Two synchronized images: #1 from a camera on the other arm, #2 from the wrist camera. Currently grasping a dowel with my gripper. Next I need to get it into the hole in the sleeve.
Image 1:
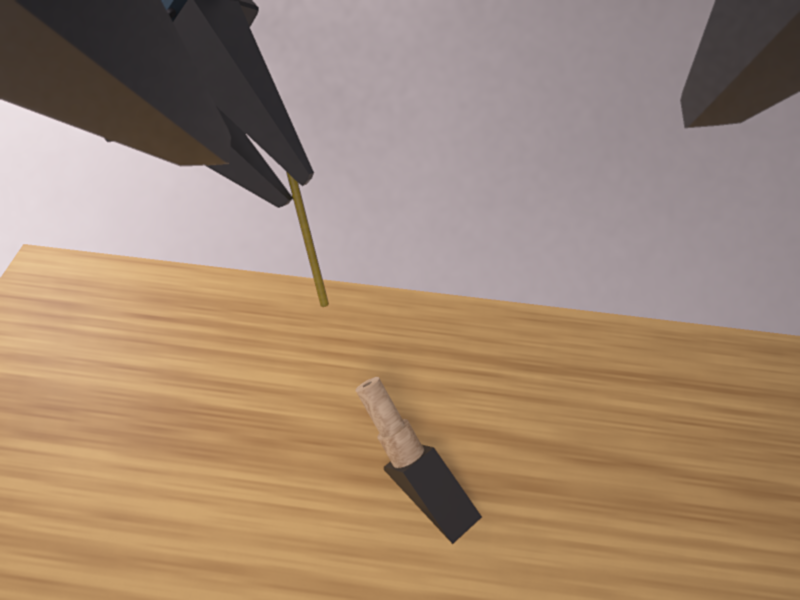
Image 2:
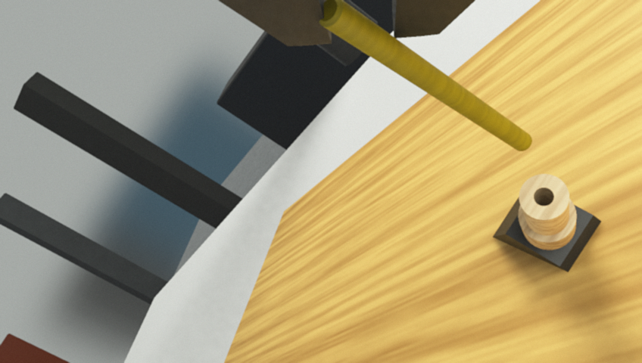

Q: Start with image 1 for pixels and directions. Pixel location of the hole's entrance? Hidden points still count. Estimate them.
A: (367, 384)
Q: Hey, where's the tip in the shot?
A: (325, 306)
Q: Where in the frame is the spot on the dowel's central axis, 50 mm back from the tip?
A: (297, 197)
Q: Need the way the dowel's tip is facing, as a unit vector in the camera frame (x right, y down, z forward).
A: [0.20, 0.93, 0.31]
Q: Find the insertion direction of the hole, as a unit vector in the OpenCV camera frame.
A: [0.47, 0.86, 0.18]
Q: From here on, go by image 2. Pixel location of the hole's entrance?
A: (543, 196)
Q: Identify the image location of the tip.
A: (523, 142)
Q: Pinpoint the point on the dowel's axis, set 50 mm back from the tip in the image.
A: (390, 52)
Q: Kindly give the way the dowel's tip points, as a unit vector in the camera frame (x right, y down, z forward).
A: [0.63, 0.21, 0.75]
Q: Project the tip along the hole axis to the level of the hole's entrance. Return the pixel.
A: (533, 190)
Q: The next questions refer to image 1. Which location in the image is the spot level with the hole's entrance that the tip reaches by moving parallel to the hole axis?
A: (369, 384)
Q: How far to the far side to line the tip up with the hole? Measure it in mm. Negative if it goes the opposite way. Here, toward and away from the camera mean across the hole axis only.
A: 3
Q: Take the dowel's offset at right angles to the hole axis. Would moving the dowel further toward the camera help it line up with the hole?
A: No
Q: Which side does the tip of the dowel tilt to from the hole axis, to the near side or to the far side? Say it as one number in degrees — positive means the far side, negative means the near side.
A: 10
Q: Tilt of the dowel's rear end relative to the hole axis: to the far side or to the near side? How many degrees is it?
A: Near side, 10°
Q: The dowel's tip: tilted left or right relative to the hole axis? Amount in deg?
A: Left, 14°
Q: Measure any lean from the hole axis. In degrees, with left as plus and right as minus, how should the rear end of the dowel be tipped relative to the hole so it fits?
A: +14°
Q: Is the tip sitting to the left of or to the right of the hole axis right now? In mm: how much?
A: Right, 1 mm
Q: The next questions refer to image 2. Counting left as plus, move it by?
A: -2 mm
